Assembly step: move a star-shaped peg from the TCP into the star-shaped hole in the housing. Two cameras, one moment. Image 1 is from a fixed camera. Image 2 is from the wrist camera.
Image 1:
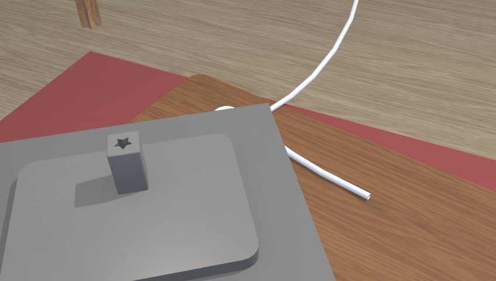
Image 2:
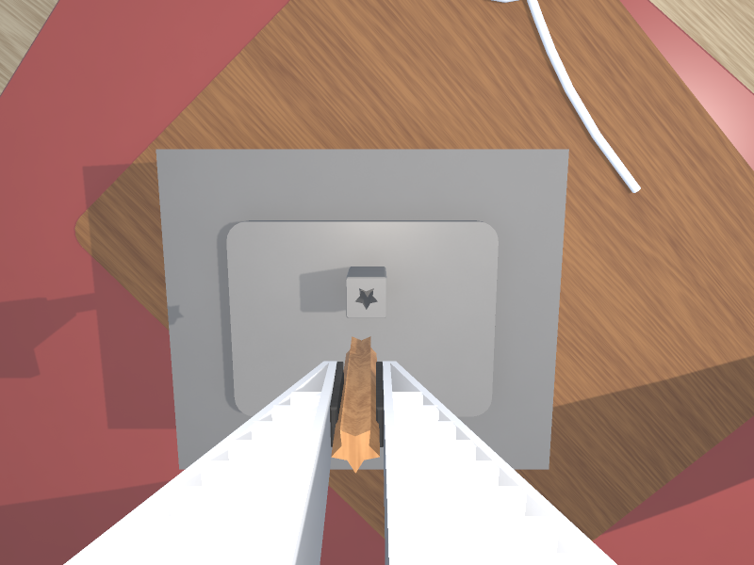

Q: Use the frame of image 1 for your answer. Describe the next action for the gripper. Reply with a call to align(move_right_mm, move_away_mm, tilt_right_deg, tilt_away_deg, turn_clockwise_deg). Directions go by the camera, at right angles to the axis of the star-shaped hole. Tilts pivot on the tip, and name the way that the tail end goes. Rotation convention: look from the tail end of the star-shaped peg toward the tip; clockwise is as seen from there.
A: align(0.1, -0.1, -1, 0, 0)
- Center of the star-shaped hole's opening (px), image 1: (122, 143)
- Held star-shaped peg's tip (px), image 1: (92, 24)
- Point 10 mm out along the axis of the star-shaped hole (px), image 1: (119, 129)
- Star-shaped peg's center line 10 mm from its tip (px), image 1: (87, 3)
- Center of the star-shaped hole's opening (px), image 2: (366, 298)
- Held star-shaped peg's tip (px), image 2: (361, 348)
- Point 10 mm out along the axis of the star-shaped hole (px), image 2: (365, 303)
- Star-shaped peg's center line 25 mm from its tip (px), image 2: (359, 379)
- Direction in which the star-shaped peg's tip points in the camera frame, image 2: [-0.01, -0.18, 0.98]
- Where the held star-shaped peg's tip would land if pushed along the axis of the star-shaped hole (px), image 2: (366, 297)
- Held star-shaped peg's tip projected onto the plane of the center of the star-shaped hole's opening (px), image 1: (122, 142)
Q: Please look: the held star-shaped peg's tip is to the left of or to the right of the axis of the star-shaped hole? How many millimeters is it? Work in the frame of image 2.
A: 0 mm
